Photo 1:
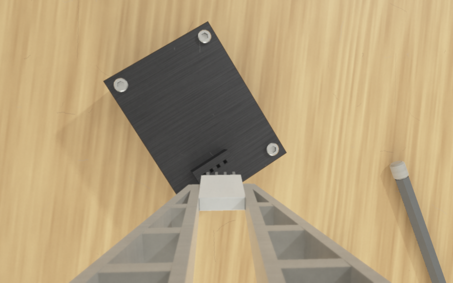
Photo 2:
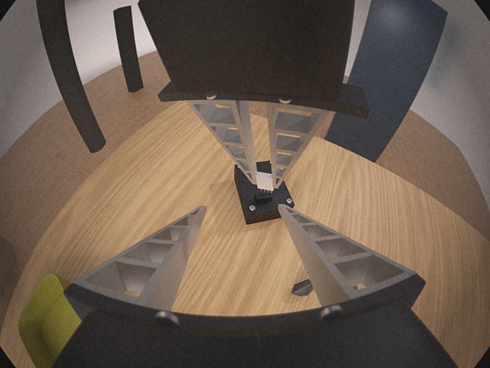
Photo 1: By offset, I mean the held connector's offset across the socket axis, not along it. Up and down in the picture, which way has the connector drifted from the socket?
Down
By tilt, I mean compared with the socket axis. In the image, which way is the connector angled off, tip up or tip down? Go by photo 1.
Tip up
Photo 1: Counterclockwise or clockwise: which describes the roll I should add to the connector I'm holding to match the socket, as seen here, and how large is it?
Counterclockwise, 30.3°.
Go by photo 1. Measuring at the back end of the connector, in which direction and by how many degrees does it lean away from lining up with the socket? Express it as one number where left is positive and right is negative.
+8.9°
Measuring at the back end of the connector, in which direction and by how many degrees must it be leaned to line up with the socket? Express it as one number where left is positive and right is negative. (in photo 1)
-8.9°
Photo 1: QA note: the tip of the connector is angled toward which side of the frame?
Right
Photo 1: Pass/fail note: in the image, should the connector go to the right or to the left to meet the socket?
To the left
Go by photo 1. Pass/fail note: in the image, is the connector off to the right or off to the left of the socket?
Off to the right
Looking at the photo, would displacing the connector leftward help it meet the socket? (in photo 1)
Yes
